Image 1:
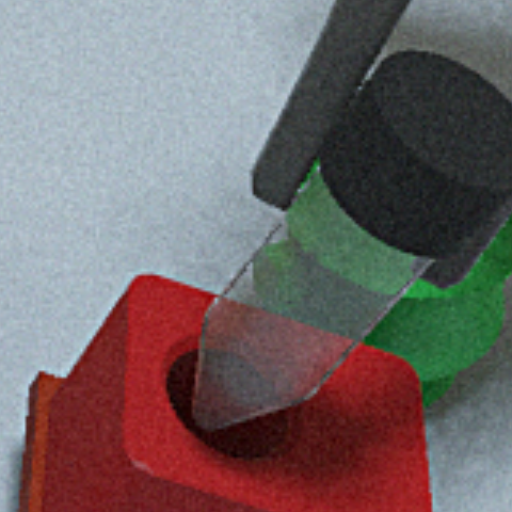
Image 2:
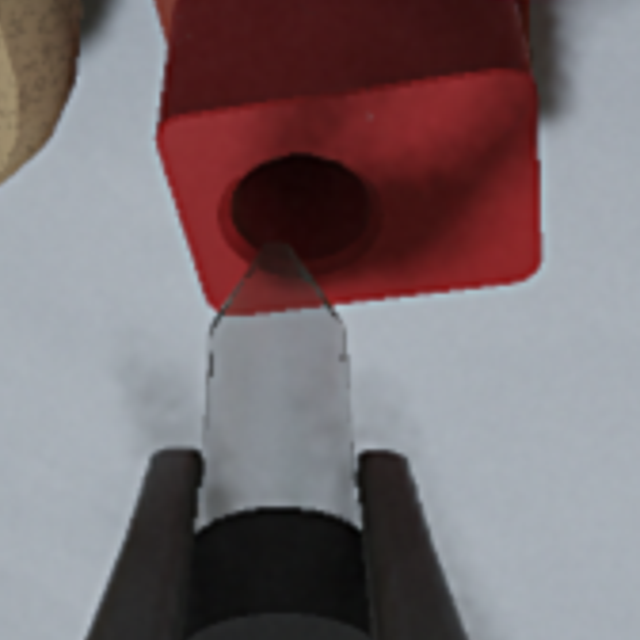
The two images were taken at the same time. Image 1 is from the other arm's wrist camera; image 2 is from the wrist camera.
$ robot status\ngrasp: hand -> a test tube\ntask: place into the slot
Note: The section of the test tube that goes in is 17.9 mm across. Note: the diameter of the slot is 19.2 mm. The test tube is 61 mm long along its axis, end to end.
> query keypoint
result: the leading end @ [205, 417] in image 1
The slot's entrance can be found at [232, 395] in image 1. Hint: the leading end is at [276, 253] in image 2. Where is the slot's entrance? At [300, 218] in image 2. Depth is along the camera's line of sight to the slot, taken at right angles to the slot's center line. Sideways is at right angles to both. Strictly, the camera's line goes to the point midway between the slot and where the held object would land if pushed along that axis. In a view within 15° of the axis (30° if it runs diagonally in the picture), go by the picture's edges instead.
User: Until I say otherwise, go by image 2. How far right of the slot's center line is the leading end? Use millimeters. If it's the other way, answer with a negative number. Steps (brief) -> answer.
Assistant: Leading end at [276, 253], slot at [300, 218]
Gap along the axis ≈ 0.2 mm
Pushed straight in, it lands at [276, 252]
Its miss has a component of 23.9 px left
Scale that way ≈ 7.31 px/mm
Offset = 23.9 / 7.31 = 3.3 mm
Answer: -3.3

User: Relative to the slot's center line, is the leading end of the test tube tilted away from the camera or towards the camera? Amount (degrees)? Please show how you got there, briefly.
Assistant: If it were straight, the test tube would be seen about 43° from end-on
It's seen about 44° from end-on
Its tail end leans 44 - 43 = 1° away from the camera, so its leading end points towards the camera
Answer: 1 deg towards

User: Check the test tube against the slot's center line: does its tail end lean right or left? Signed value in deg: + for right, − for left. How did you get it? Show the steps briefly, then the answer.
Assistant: Leading end at [276, 253]
50 mm back along its center line: [279, 568]
If it were straight, that would be at [271, 568]
The difference has a component of 8.2 px right
At about 9.14 px/mm, that's 8.2 / 9.14 = 0.9 mm
Its tail end leans asin(0.9 / 50) = 1° that way, so its leading end points left
Answer: 1

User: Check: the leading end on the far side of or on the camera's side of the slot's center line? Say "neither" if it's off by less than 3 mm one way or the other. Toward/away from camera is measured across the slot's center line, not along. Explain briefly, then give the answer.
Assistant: Image 2: leading end at [276, 253], slot at [300, 218]
Image 1: leading end at [205, 417], slot at [232, 395]
Let g be the gap along the axis, d the offset away from image 2's camera, and s the offset to the right in image 2
s ≈ -3.3 mm
In image 2 it looks 4.8 mm out along the axis: 0.67 g + 0.75 d + 0.01 s = 4.8
In image 1 it looks -4.6 mm out along the axis: 0.74 g - 0.64 d + 0.21 s = -4.6
Solving: g = 0.2 mm, d = 6.3 mm
Answer: Far side

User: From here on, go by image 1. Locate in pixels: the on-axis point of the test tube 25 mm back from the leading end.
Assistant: [296, 309]

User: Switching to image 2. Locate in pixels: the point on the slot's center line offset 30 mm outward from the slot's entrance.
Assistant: [301, 388]

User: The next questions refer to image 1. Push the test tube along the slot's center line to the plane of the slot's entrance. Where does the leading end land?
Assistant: [204, 417]
